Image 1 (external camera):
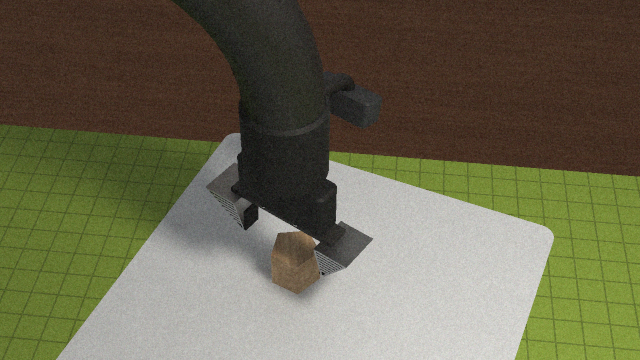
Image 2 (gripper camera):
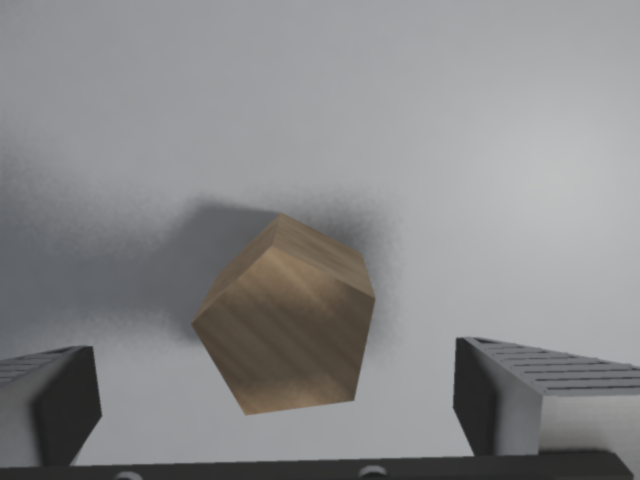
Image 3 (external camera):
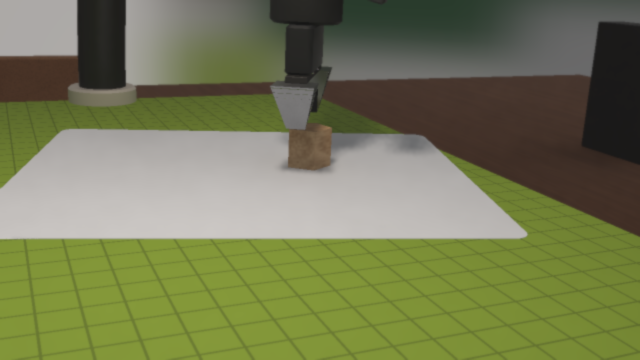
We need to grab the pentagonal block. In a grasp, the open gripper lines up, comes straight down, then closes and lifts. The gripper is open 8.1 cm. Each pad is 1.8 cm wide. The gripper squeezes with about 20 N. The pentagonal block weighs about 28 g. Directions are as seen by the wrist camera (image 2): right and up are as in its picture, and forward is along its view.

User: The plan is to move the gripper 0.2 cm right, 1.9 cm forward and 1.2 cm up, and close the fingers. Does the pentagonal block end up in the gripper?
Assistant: Yes
